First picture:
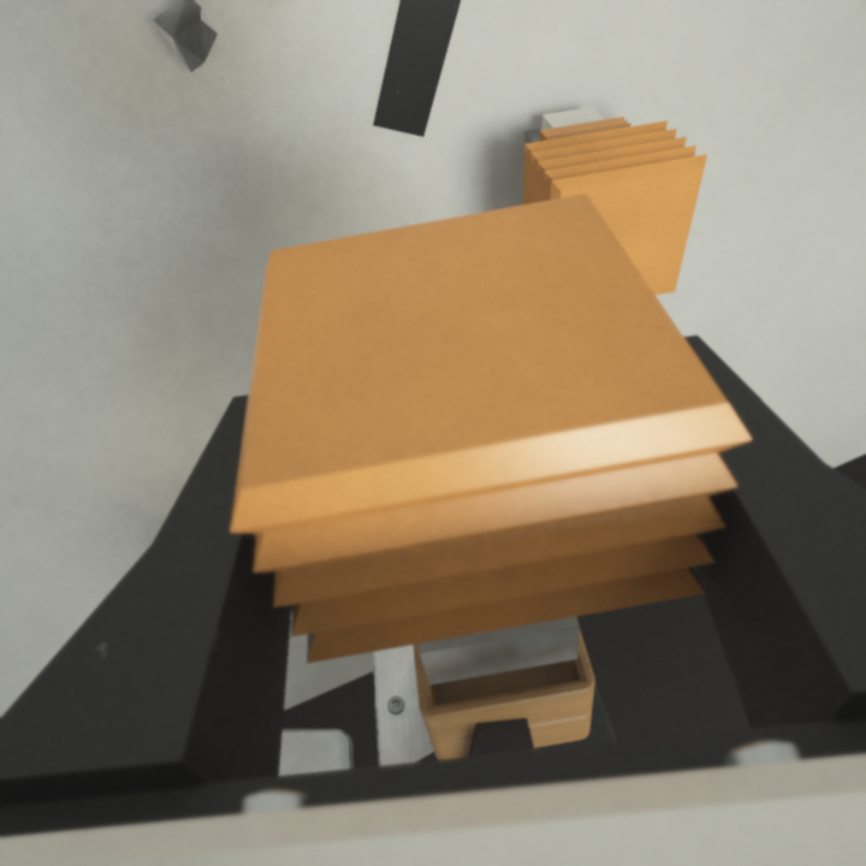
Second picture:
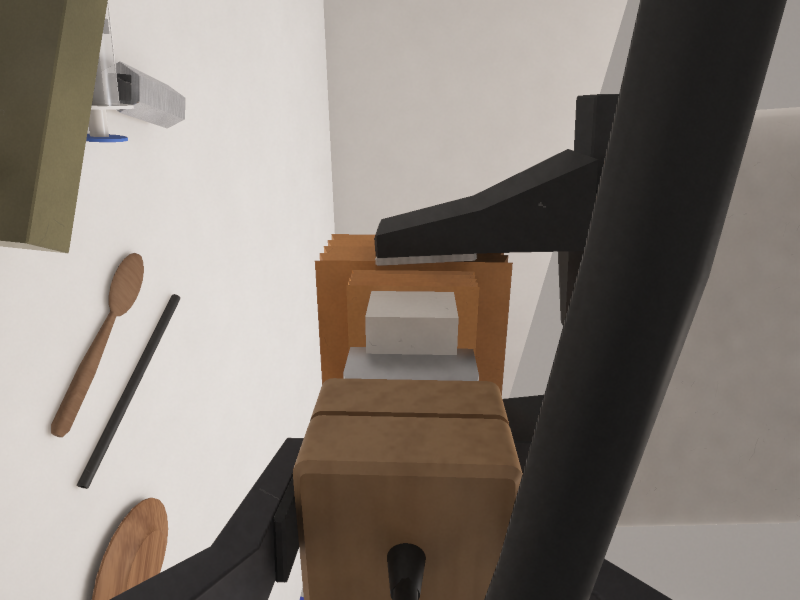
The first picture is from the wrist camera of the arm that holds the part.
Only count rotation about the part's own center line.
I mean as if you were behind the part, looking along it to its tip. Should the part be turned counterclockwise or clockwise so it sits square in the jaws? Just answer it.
clockwise

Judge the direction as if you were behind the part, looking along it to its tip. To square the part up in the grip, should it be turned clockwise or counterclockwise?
clockwise

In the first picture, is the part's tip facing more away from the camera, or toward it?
away
